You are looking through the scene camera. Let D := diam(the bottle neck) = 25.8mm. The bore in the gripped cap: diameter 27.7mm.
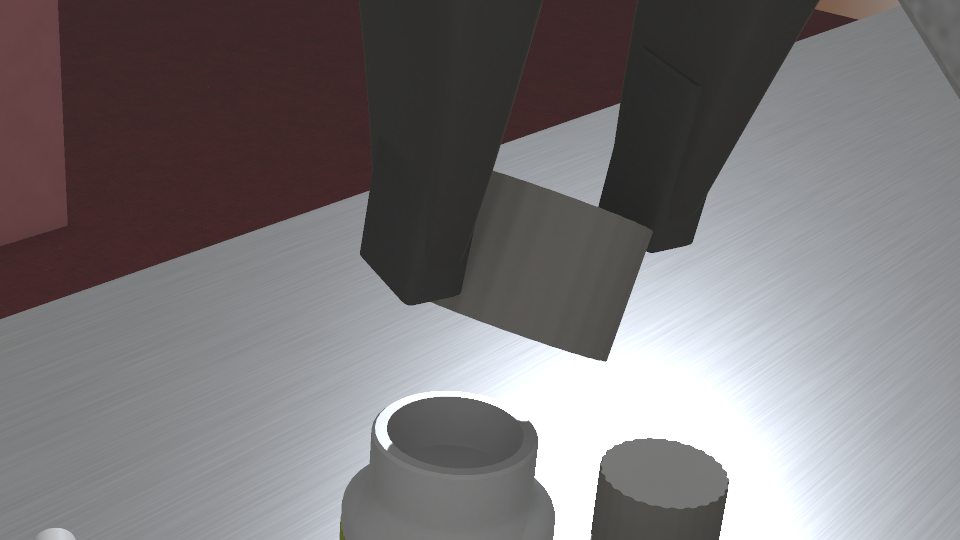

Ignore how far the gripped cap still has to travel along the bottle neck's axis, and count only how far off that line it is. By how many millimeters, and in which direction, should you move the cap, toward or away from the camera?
5.0 mm toward the camera
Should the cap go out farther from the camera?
No
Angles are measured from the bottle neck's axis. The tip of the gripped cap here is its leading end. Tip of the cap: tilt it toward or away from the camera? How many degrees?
Away, 24°
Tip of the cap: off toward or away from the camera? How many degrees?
Toward, 24°
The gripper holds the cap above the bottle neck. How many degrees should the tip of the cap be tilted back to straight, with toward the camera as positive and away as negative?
-24°
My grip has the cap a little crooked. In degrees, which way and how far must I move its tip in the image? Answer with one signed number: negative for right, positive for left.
-14°
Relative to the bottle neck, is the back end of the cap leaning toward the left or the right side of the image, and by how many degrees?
Toward the right side, 14 degrees
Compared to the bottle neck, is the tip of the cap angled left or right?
Left.
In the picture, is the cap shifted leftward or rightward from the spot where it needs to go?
It's shifted rightward.
